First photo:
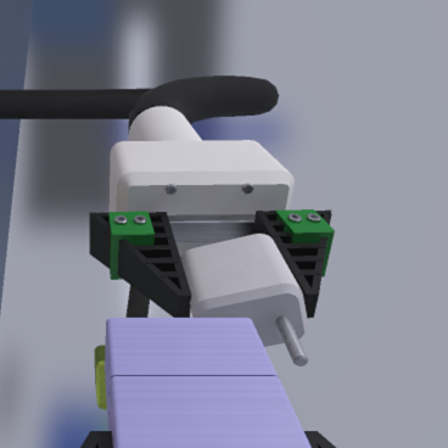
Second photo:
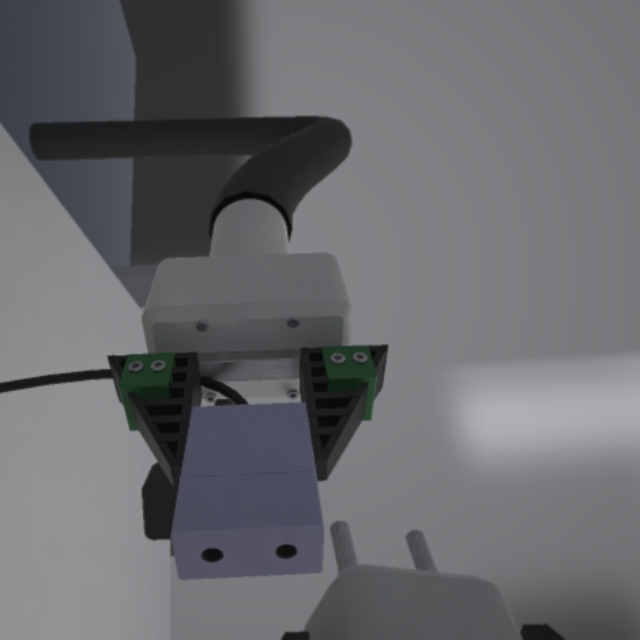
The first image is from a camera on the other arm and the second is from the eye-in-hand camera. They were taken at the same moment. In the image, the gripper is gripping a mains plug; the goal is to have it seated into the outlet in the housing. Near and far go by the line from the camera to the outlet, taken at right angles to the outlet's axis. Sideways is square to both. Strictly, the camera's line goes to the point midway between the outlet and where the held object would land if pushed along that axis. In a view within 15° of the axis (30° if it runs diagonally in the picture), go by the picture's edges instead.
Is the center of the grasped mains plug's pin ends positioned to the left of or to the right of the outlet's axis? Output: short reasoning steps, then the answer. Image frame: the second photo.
Tip at (377, 529), outlet at (249, 553)
Gap along the axis ≈ 7.1 mm
Pushed straight in, it lands at (370, 503)
Its miss has a component of 125.8 px right
Scale that way ≈ 4.0 px/mm
Offset = 125.8 / 4.0 = 31.4 mm
Final answer: right

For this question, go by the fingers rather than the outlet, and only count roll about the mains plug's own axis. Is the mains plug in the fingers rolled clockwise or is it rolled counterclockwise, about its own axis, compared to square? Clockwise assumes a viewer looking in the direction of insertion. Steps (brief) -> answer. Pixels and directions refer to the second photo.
Across its tip, its midline runs from (330, 524) to (421, 535)
Square in the fingers, that would run from (327, 534) to (426, 525)
So it's rolled about 19° clockwise
Final answer: clockwise

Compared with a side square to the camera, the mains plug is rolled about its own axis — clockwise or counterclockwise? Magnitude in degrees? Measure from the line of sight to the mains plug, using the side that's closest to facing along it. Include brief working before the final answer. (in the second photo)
Across its tip, its midline runs from (330, 524) to (421, 535)
Square to the camera, that would run from (328, 542) to (426, 517)
So it's rolled about 33° clockwise
Final answer: 33° clockwise

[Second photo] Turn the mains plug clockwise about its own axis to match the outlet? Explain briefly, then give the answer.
Across its tip, its midline runs from (330, 524) to (421, 535)
Matched to the outlet, that would run from (327, 534) to (426, 525)
So it's rolled about 18° clockwise
Final answer: no

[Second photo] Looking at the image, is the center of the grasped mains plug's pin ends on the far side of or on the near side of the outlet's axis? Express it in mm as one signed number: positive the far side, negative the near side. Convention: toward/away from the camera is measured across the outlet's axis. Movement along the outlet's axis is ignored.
-14.1

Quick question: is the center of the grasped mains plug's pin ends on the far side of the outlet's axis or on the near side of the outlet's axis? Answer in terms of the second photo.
near side

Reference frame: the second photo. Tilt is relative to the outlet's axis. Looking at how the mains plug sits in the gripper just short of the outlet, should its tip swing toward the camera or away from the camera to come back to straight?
Its tip should swing 3° away from the camera.

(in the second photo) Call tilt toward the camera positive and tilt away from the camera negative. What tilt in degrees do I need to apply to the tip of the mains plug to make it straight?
-3°
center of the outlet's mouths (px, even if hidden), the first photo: (176, 345)
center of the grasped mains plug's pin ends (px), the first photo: (268, 368)
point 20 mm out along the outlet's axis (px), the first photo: (163, 291)
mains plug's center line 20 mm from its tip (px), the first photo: (247, 313)
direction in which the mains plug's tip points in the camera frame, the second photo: [-0.08, -0.47, 0.88]
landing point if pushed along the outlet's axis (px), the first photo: (278, 390)
